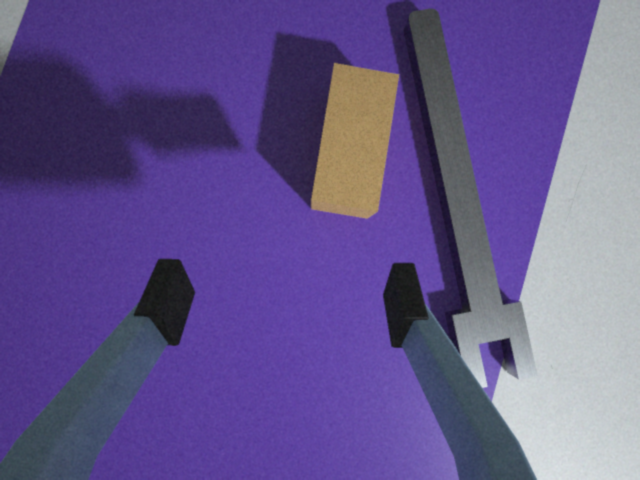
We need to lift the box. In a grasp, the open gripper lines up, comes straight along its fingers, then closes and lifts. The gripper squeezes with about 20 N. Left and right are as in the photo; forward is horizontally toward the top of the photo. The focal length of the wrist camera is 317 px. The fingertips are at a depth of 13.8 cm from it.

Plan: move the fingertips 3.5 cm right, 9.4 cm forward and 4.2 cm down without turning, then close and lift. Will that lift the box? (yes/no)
no

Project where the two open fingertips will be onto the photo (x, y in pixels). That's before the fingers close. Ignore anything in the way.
[280, 109] and [426, 113]

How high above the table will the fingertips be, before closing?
5.0 cm

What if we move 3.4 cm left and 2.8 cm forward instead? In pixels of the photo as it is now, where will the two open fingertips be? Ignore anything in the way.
[111, 212] and [309, 216]

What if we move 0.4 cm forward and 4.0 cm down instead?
[216, 264] and [370, 266]
